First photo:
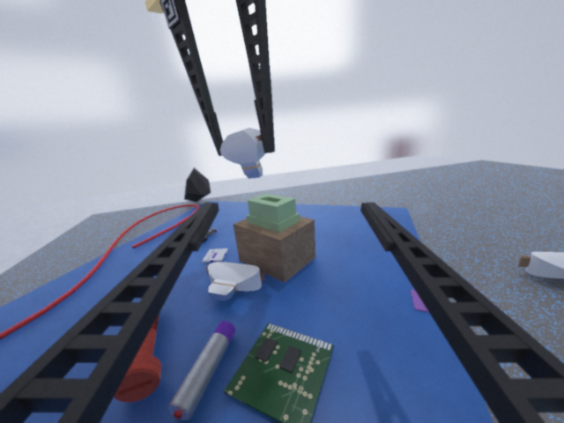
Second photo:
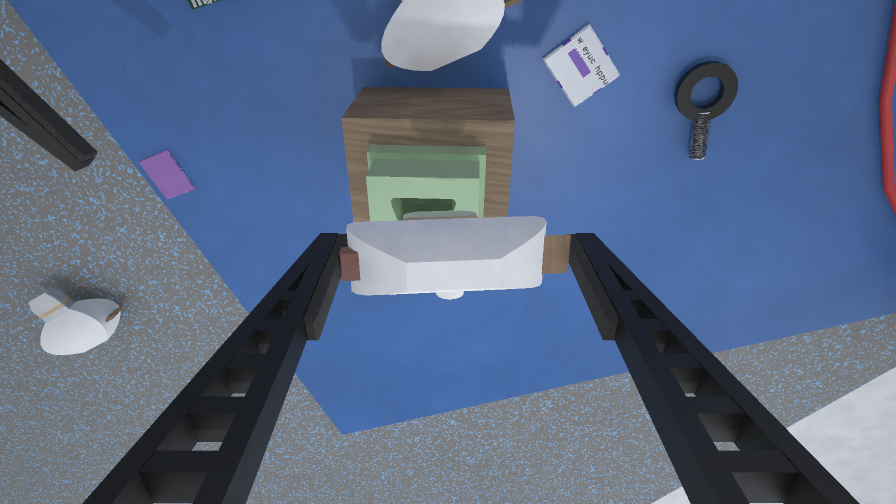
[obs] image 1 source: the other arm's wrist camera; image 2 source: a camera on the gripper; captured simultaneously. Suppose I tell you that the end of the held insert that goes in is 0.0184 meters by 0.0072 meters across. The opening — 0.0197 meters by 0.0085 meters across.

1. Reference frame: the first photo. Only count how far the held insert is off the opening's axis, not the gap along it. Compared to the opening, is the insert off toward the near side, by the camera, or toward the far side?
Toward the near side, 0.9 mm.
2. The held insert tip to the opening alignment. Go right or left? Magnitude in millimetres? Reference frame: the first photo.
9.7 mm right
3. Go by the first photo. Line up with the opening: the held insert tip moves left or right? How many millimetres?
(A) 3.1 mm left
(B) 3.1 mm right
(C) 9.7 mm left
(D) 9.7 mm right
D
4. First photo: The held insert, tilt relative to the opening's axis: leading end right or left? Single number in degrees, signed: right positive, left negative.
14
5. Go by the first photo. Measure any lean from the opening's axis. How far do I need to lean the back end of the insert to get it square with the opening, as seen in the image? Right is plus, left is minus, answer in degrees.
14°
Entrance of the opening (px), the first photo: (270,199)
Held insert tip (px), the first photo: (256,176)
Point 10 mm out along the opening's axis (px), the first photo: (269,187)
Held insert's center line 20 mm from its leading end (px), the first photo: (246,152)
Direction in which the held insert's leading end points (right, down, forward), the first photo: [0.32, 0.86, 0.39]
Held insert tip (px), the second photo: (438,220)
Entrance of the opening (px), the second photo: (423,210)
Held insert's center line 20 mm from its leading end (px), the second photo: (445,247)
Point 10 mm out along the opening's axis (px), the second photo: (420,227)
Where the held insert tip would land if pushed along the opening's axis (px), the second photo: (443,188)
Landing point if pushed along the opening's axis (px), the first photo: (259,200)
